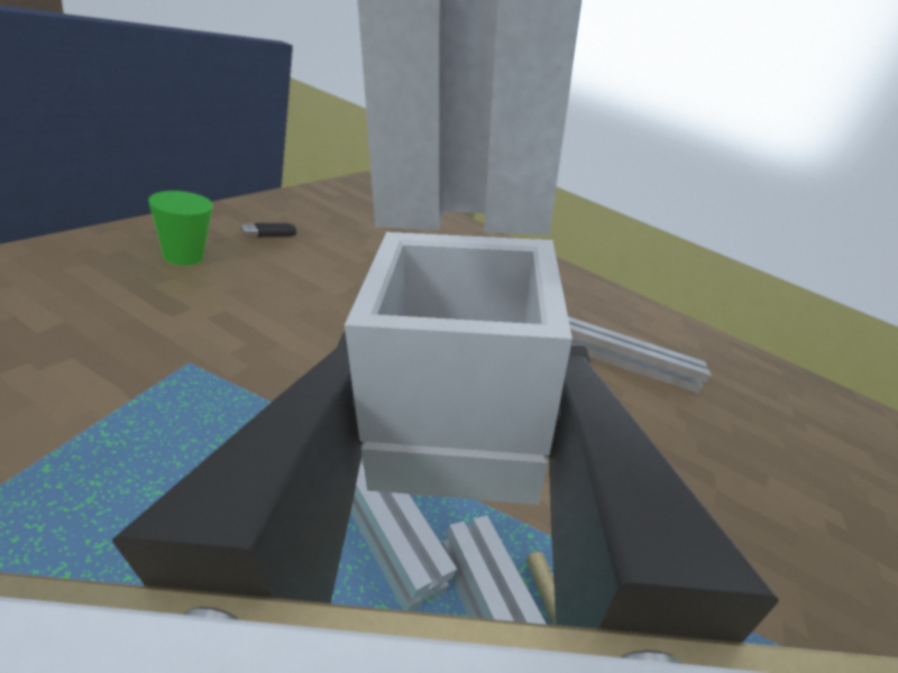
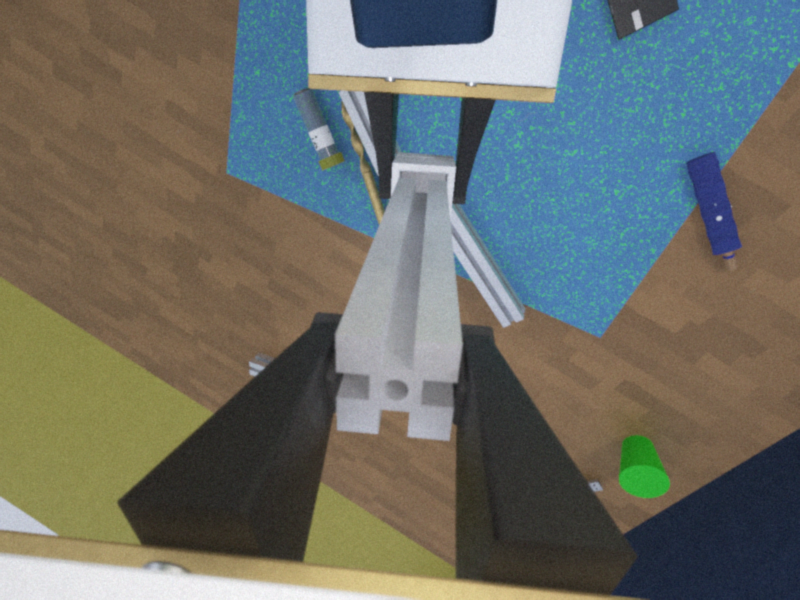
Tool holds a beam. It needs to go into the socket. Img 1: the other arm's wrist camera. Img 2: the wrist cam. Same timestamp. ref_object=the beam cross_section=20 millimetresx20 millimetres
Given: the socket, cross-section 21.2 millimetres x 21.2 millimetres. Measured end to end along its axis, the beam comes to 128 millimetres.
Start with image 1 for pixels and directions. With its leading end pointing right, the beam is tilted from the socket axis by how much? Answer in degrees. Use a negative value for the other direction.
0
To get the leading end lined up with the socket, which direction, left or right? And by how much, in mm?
0 mm
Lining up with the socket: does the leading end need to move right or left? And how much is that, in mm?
0 mm
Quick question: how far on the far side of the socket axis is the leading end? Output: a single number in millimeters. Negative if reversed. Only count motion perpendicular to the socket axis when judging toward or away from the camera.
0
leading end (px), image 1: [466, 199]
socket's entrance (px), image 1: [463, 276]
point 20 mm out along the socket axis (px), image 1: [468, 130]
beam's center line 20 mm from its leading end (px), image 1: [472, 18]
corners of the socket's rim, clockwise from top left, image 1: [402, 241], [533, 247], [542, 321], [376, 312]
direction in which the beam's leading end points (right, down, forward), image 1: [-0.01, 0.81, 0.59]
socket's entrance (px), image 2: [421, 196]
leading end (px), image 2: [420, 202]
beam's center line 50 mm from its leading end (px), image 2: [415, 240]
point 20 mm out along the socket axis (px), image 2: [420, 207]
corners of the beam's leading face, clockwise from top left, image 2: [398, 177], [446, 180], [441, 227], [396, 223]
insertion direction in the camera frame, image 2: [0.08, -0.44, 0.89]
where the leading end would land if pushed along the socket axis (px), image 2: [421, 196]
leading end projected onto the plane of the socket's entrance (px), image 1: [463, 276]
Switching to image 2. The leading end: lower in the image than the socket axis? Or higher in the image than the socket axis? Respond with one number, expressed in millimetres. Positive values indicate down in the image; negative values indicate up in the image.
0
